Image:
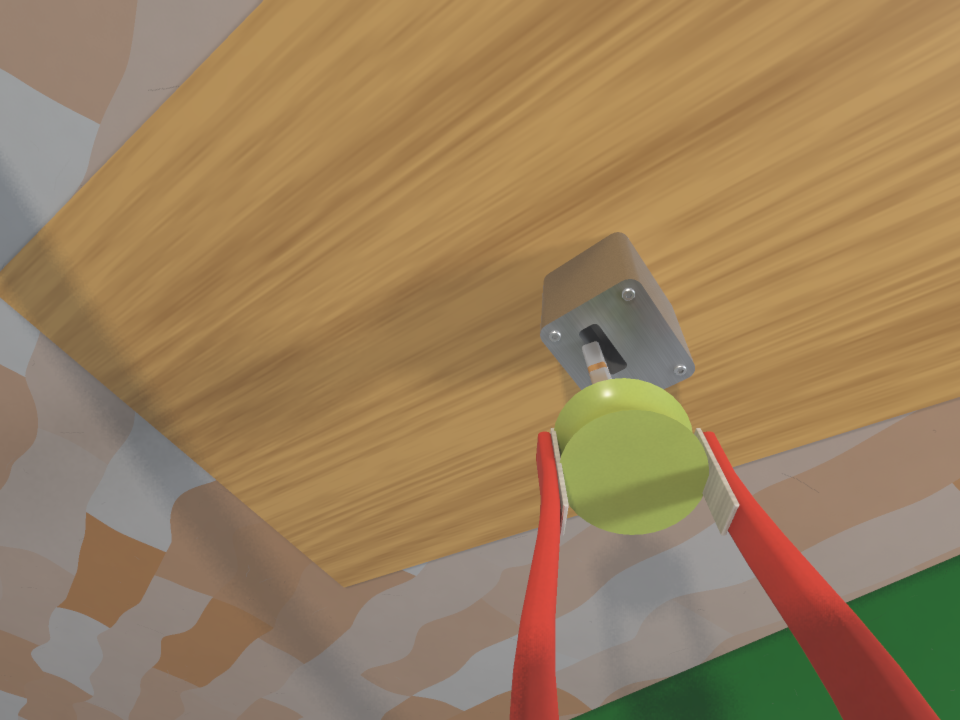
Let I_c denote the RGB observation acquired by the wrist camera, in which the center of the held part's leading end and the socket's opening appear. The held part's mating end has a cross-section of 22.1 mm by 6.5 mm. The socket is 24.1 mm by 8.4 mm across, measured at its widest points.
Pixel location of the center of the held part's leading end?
(597, 363)

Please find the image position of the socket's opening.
(603, 349)

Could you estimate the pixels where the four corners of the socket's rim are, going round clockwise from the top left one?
(576, 332), (596, 321), (629, 366), (609, 376)

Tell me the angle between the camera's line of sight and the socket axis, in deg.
33°

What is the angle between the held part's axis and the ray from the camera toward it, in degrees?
38°

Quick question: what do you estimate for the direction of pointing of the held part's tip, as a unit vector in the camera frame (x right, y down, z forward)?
[0.00, -0.58, 0.82]

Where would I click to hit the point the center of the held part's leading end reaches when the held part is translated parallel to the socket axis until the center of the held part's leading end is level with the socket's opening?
(597, 362)

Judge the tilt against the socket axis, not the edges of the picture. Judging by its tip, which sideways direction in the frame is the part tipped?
Left

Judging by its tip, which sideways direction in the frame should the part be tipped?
Right

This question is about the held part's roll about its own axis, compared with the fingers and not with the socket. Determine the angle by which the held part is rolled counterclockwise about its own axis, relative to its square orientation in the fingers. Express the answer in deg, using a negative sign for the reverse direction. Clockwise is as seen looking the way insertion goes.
24

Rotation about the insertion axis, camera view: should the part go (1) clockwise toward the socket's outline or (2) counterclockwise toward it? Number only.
2

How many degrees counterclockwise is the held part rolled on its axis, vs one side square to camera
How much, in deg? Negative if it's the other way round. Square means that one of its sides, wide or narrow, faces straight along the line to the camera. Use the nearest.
3

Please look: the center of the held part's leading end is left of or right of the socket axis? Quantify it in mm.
left, 2.9 mm

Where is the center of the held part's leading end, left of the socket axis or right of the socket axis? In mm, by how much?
left, 2.9 mm

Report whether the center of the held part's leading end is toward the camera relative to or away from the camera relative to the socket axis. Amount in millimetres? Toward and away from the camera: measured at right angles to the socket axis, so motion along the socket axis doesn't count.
away, 5.3 mm

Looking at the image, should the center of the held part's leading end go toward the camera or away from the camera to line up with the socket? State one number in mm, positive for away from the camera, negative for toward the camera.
-5.3

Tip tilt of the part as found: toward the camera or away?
As found, the tip is tilted 3° toward the camera.

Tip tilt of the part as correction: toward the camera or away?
As correction, the tip should be tilted 3° away from the camera.
